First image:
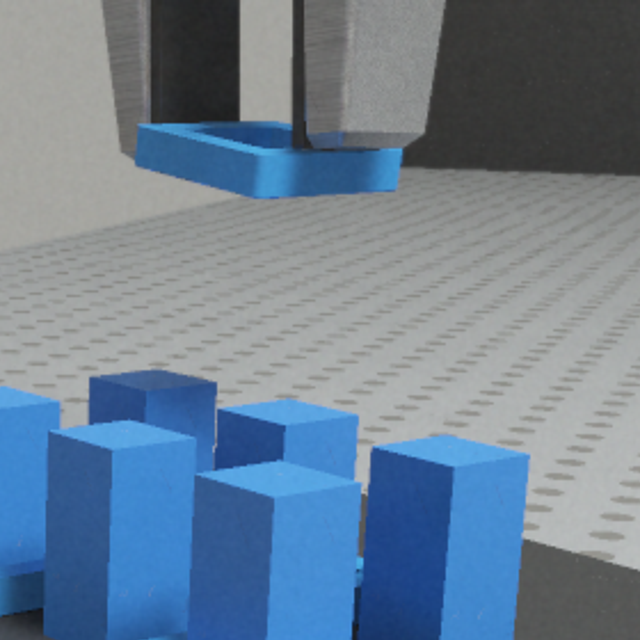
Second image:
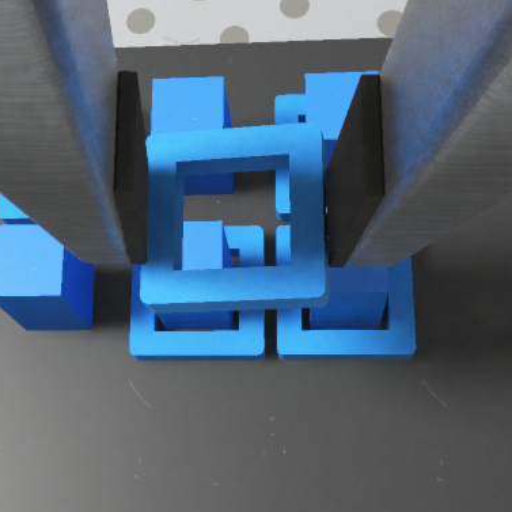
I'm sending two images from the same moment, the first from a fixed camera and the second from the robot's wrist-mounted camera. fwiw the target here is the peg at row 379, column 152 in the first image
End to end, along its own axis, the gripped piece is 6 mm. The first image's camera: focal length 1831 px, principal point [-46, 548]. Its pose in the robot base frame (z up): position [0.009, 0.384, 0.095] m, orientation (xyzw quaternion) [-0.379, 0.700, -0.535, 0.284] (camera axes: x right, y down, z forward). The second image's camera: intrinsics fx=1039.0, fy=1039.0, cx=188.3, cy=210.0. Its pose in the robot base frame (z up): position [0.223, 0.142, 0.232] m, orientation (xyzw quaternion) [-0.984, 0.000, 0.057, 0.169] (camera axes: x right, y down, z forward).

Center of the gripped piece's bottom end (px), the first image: [263, 178]
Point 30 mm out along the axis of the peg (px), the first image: [159, 187]
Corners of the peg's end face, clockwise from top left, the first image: [89, 376], [158, 368], [217, 382], [146, 390]
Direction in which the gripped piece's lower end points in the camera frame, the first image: [-0.06, 0.93, 0.36]
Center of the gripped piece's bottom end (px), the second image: [238, 224]
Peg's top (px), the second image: [347, 254]
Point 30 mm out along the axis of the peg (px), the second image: [353, 199]
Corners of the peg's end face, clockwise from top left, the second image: [308, 219], [385, 217], [388, 291], [309, 292]
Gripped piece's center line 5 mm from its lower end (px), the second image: [232, 214]
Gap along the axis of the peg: 32 mm
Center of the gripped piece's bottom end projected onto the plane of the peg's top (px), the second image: [249, 279]
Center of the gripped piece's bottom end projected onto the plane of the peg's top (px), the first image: [252, 394]
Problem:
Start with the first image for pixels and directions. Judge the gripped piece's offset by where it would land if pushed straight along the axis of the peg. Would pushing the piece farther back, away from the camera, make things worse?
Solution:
No
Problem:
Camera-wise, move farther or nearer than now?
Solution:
Farther
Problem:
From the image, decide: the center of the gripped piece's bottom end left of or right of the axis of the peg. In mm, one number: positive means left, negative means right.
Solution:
-15
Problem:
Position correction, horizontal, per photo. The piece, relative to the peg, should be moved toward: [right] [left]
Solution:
Left
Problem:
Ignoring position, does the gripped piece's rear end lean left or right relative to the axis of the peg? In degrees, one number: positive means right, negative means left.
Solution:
+4
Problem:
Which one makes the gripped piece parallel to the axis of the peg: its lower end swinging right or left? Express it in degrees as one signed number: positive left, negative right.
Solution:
-4
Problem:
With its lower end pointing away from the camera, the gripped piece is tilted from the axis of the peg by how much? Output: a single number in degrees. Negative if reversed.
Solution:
+5
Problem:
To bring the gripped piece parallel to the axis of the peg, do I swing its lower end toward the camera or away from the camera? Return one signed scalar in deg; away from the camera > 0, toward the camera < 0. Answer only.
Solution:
-5
